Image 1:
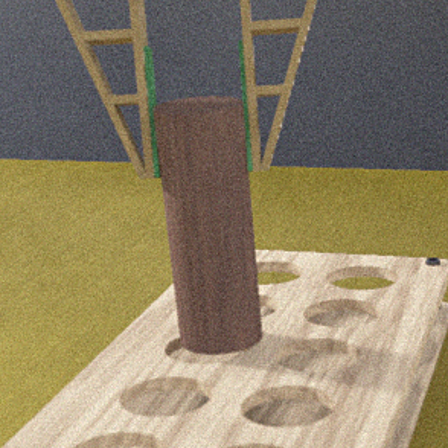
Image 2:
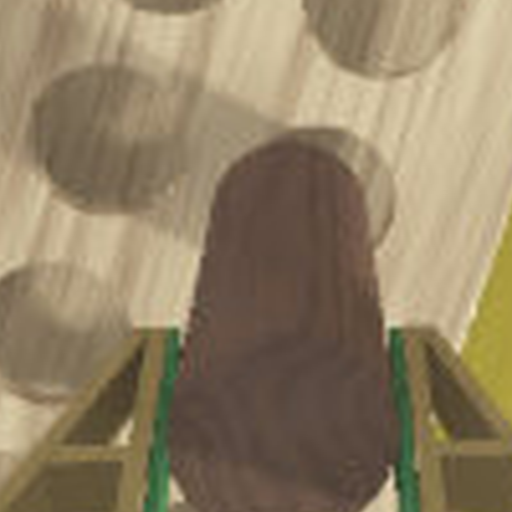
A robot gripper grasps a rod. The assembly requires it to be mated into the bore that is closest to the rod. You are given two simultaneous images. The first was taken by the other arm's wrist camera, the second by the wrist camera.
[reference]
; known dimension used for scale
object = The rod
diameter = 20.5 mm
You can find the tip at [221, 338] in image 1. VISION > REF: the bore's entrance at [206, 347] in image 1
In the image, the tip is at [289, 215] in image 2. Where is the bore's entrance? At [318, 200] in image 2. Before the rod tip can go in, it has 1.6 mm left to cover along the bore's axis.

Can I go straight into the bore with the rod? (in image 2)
No. Shift the rod 3.6 mm to the right and 1.9 mm nearer to the camera. Then push it straight in.
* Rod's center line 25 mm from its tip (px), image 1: [212, 242]
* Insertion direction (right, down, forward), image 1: [0.02, 0.93, 0.36]
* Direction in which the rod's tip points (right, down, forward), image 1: [0.05, 0.93, 0.37]
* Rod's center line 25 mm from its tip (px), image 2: [287, 290]
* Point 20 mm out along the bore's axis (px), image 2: [314, 256]
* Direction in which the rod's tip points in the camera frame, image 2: [-0.12, -0.22, 0.97]
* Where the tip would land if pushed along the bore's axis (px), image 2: [289, 211]
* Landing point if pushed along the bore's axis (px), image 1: [222, 343]
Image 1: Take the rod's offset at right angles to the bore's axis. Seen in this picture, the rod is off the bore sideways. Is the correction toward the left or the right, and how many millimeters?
Toward the left, 3.8 mm
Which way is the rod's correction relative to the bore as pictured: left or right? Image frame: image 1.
Left
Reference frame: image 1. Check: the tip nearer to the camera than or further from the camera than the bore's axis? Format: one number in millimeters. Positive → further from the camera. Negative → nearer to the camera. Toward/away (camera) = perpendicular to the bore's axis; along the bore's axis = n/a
1.4
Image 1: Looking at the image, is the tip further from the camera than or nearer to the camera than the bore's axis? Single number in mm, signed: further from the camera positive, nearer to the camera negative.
1.4
